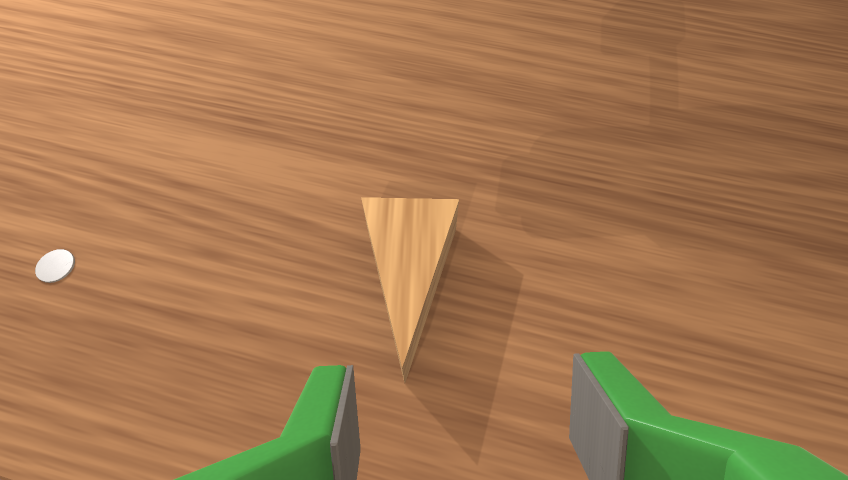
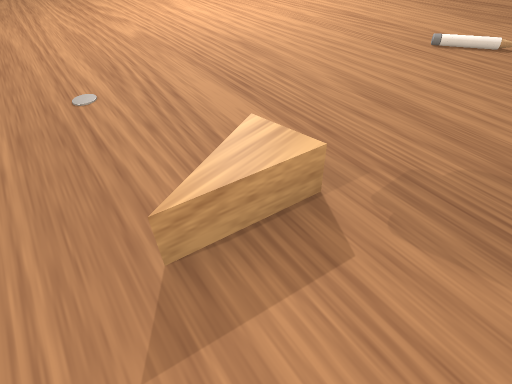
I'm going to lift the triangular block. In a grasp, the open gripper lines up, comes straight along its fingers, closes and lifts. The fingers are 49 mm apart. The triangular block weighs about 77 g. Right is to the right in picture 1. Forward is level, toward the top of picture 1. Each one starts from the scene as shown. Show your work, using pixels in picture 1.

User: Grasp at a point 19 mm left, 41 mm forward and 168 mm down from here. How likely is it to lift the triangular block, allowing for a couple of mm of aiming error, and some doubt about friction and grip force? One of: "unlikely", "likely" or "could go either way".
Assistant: Open fingertips: (364, 386) and (450, 382)
Their height above the table: 15 mm
Way in: clear.
The fingers overlap it by 5 mm from their tips.
Width at the pads: 1 mm
Once gripped, the pads press on it about 15° from head-on.
Weight: about 77 g
Center of mass: (408, 262)
The pads can hold that.
Answer: likely

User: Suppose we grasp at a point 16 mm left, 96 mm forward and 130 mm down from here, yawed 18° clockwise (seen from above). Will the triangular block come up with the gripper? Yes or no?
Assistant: Open fingertips: (369, 258) and (454, 278)
Their height above the table: 53 mm
Way in: clear.
Between the pads: nothing. They close 9 mm to the side of it.
Answer: No
